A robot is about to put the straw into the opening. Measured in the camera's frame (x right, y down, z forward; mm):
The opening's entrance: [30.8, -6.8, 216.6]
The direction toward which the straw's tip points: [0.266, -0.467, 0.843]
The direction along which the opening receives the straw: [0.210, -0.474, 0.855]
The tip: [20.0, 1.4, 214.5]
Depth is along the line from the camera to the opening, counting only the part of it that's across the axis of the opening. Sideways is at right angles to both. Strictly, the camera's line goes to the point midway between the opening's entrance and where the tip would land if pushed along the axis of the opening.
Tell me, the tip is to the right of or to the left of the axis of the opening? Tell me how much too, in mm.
Left, 8.4 mm
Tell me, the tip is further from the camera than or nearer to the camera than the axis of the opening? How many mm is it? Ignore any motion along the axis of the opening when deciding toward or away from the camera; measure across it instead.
Further, 7.4 mm
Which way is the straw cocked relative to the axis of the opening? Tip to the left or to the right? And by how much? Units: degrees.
Right, 3.3°
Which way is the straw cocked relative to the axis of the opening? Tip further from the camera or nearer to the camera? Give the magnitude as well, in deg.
Nearer, 0.5°
